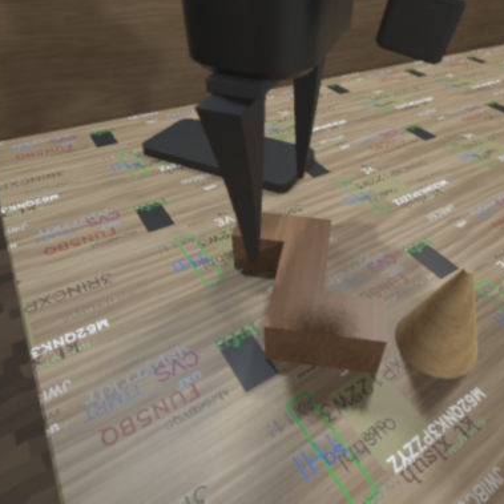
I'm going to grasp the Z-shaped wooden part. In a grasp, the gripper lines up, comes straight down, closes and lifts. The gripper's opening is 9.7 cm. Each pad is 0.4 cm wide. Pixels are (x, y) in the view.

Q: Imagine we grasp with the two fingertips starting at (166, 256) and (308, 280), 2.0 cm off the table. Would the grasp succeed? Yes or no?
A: No
